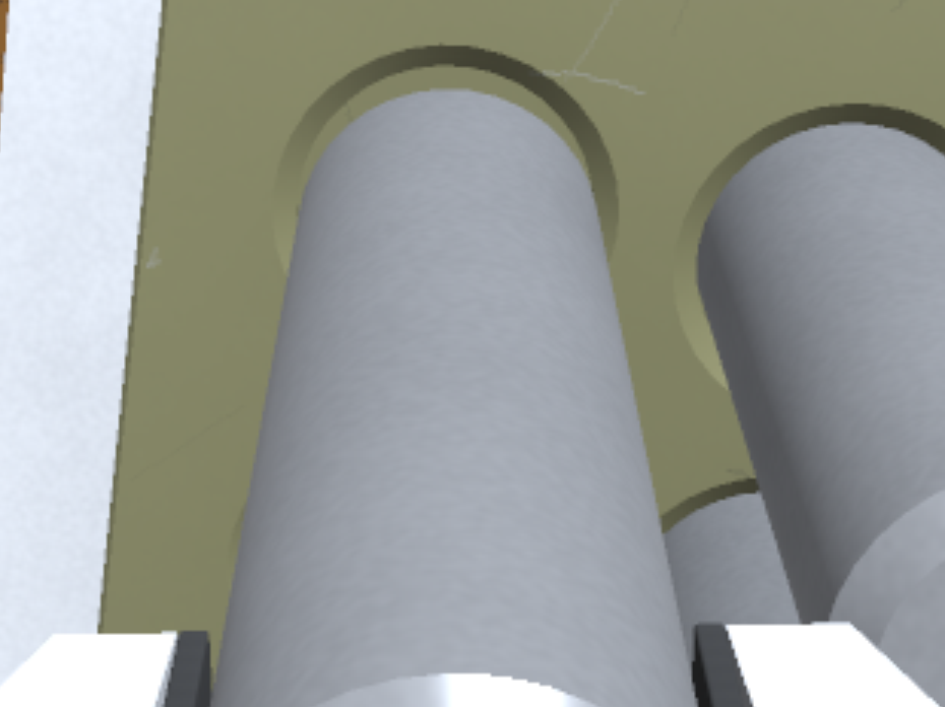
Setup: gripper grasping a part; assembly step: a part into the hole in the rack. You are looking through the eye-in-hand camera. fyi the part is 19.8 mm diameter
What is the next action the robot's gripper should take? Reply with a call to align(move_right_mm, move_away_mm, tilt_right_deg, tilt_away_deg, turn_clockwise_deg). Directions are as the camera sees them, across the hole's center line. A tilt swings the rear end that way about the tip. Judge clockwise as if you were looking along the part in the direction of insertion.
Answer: align(-0.1, 0.0, 0, 0, 0)
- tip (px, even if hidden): (447, 225)
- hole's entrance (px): (445, 214)
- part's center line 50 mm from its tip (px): (451, 569)
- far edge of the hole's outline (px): (447, 352)
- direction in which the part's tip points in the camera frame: [0.00, -0.37, 0.93]
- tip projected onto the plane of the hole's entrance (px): (447, 214)
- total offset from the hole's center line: 0.1 mm
